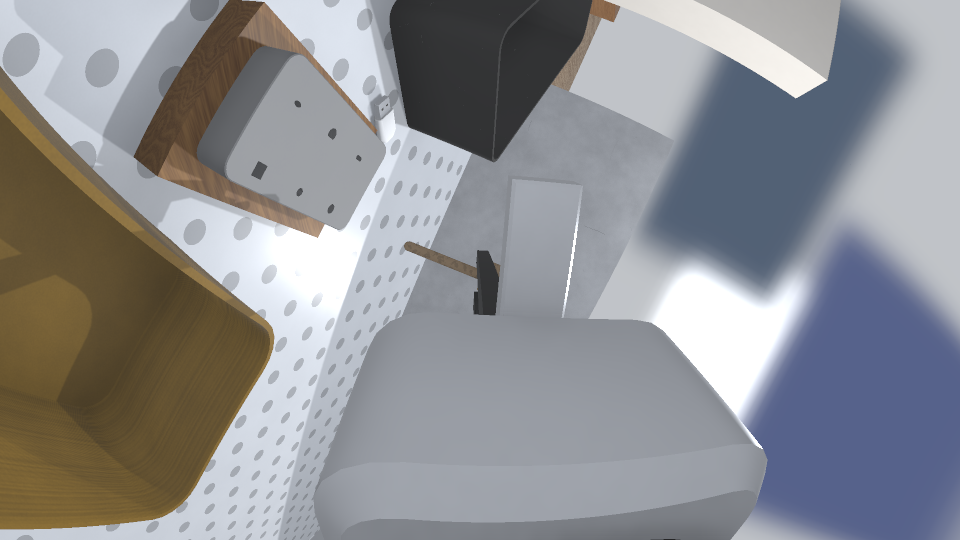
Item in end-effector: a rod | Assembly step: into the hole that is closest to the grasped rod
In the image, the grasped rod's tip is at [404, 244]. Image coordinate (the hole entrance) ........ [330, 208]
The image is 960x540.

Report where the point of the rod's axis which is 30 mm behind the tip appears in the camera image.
[463, 268]

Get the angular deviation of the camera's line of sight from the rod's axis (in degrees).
78 deg

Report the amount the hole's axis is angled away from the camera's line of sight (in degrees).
57 deg

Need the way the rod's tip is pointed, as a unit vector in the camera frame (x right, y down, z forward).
[-0.93, -0.37, 0.04]

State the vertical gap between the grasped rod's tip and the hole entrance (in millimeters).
45 mm

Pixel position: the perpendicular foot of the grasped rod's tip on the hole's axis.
[402, 246]

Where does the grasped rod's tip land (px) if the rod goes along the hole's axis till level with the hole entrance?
[333, 206]

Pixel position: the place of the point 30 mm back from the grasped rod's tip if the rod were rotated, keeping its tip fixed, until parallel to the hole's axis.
[459, 273]

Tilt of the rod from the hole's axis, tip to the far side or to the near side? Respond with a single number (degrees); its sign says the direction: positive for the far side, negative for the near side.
-9

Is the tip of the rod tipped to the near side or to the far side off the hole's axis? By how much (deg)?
Near side, 9 deg

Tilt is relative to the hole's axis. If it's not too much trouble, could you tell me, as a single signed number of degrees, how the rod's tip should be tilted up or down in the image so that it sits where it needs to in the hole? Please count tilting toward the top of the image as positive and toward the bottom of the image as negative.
+6°

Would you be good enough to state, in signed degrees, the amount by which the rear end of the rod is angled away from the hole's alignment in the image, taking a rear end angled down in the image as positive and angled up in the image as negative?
-6°
